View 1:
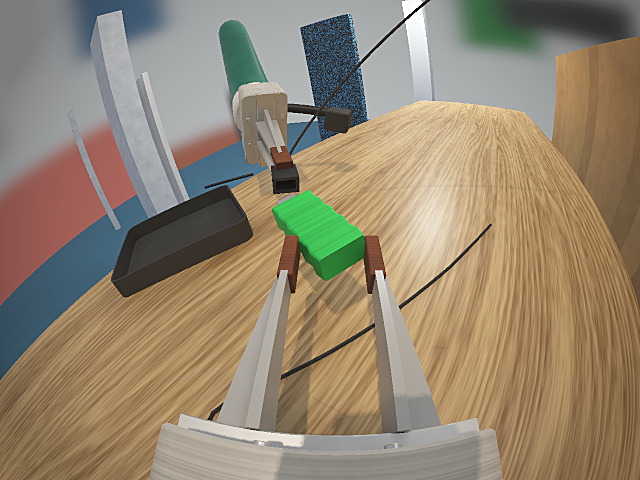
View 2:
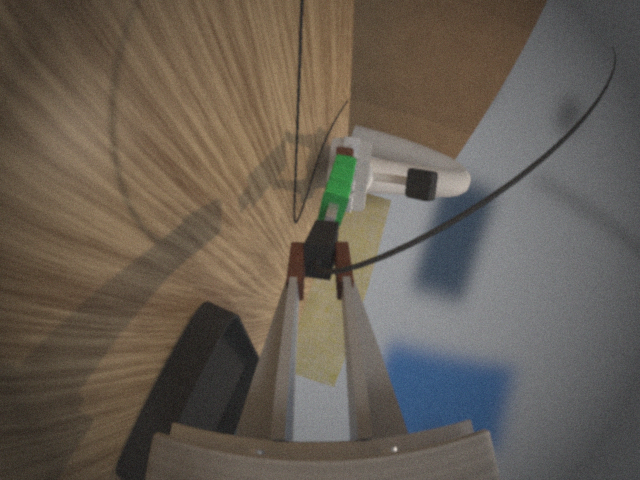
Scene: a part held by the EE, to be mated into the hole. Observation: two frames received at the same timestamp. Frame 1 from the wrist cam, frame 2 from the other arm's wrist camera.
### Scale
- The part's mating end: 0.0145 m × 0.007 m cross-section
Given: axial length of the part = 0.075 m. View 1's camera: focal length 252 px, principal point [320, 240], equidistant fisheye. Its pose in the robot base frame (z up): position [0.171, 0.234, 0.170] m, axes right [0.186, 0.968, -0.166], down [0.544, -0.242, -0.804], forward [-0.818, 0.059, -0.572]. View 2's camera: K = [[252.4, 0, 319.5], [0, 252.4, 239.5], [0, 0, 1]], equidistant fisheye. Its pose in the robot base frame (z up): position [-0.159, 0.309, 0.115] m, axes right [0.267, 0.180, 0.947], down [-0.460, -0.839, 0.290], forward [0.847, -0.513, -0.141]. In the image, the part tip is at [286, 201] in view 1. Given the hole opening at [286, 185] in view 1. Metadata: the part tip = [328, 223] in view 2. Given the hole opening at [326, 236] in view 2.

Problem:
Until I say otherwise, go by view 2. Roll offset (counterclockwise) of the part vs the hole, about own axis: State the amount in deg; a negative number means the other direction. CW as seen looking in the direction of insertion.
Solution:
+13
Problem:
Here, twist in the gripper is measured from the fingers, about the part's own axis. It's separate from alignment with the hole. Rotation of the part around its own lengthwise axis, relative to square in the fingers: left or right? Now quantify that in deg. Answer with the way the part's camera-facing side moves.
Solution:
right, 11°
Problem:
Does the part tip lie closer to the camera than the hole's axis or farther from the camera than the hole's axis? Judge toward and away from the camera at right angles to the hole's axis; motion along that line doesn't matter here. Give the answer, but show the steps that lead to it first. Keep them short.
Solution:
View 2: tip at [328, 223], hole at [326, 236]
View 1: tip at [286, 201], hole at [286, 185]
Let g be the gap along the axis, d the offset away from view 2's camera, and s the offset to the right in view 2
s ≈ -1.8 mm
In view 2 it looks 8.8 mm out along the axis: 0.5 g - 0.87 d - 0.01 s = 8.8
In view 1 it looks -2.2 mm across the axis (right is positive): -0.99 d - 0.16 s = -2.2
Solving: g = 21.9 mm, d = 2.5 mm
Answer: farther
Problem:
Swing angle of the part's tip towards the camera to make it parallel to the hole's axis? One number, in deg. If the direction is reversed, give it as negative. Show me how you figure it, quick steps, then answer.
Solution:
Tip at [328, 223]
50 mm back along its center line: [339, 183]
If it were straight, that would be at [337, 199]
The difference has a component of 17.3 px closer to the camera
At about 1.08 px/mm, that's 17.3 / 1.08 = 16.0 mm
Its tail end leans asin(16.0 / 50) = 19° that way, so its tip points farther from the camera
Answer: +19
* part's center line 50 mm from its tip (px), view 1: [320, 234]
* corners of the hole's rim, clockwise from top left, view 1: [275, 181], [296, 179], [296, 189], [276, 191]
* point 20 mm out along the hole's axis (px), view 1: [288, 196]
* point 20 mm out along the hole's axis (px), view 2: [331, 222]
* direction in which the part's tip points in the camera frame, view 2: [-0.21, 0.74, -0.64]
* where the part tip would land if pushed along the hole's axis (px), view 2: [323, 238]
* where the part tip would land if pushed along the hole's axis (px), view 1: [283, 188]
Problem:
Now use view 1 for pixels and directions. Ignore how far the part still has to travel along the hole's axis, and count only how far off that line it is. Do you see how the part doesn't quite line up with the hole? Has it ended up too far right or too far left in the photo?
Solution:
It's ended up too far left.
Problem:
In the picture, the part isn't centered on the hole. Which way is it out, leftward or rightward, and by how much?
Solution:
Leftward, 2.2 mm
